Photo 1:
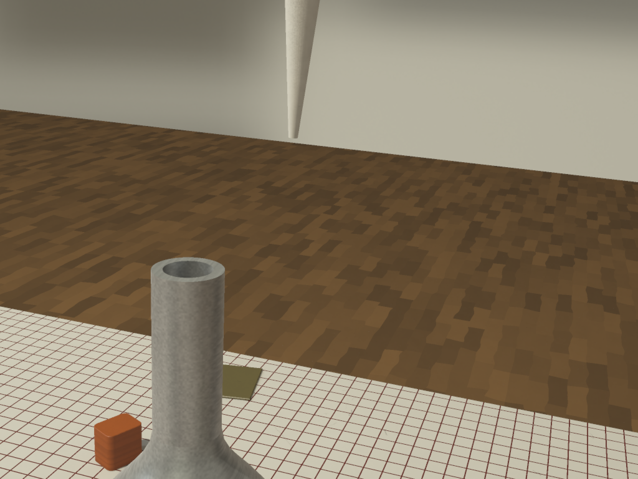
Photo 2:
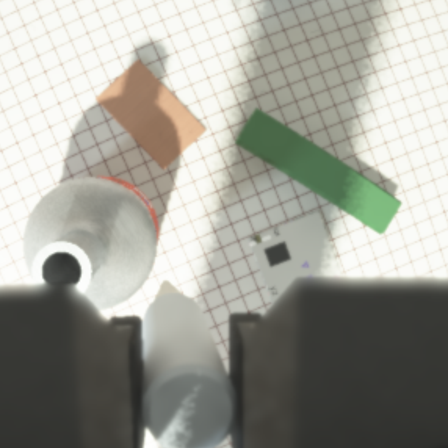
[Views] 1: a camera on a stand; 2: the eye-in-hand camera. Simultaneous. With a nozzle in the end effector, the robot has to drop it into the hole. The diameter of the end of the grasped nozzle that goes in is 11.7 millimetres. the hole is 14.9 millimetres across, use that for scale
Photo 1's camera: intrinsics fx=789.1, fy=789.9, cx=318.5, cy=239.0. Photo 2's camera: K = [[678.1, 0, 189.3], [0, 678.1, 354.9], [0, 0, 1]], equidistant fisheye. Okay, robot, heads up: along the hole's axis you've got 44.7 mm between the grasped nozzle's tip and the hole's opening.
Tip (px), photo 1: (293, 137)
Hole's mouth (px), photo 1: (188, 269)
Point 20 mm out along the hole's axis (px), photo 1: (188, 203)
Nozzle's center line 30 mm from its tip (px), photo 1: (301, 13)
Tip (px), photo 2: (165, 283)
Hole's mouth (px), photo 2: (61, 271)
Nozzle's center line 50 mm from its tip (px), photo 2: (172, 319)
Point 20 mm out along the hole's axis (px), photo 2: (52, 280)
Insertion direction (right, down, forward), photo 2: [-0.04, -0.26, 0.96]
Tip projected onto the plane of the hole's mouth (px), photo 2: (165, 263)
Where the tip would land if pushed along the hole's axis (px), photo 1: (285, 303)
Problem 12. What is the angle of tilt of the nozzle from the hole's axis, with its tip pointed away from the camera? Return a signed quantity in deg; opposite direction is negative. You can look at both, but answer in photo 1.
1.2
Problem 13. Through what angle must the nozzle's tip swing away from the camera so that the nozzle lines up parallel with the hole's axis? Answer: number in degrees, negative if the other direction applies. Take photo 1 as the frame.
-1.2
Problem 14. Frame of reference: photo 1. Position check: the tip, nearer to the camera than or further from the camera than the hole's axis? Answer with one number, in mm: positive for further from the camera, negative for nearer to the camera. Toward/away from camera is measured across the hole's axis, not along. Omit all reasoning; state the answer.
-25
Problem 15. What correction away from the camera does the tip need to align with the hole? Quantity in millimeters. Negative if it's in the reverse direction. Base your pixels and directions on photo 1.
25
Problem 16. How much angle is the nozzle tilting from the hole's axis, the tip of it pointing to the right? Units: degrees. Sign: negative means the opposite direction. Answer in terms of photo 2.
-1.7
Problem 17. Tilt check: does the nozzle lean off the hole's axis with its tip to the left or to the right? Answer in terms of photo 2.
Left
